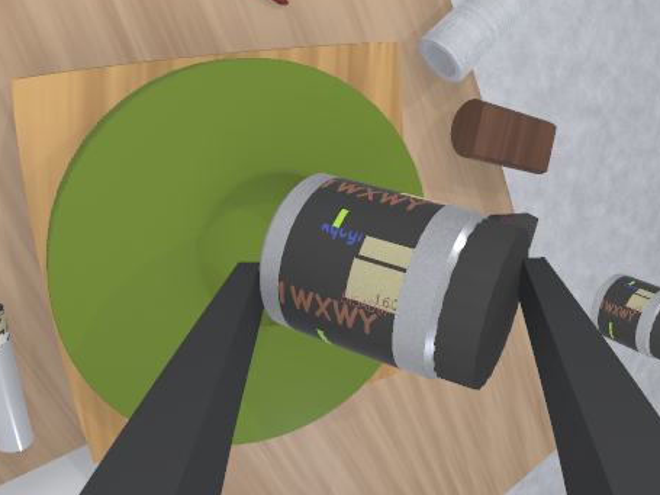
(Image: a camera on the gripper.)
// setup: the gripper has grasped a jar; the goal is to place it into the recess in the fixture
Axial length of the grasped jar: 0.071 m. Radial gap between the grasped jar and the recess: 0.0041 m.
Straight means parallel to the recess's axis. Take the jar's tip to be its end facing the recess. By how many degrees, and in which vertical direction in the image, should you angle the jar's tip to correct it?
7.2° down

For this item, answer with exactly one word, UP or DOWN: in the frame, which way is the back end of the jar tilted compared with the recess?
DOWN

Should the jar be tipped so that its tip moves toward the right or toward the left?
Its tip should move toward the right.

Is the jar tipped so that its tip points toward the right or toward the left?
Its tip points toward the left.

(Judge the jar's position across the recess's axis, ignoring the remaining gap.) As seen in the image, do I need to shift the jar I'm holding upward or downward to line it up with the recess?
downward

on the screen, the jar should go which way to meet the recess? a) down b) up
a

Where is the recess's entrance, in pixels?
(278, 252)

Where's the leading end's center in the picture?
(302, 248)

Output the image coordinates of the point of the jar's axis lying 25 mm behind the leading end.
(367, 269)

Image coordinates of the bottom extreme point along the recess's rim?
(281, 325)

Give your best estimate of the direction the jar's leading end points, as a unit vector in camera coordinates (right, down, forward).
[-0.88, -0.22, 0.43]

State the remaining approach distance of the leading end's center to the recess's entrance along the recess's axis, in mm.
25.4 mm

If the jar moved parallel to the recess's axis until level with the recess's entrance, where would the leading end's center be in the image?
(275, 230)
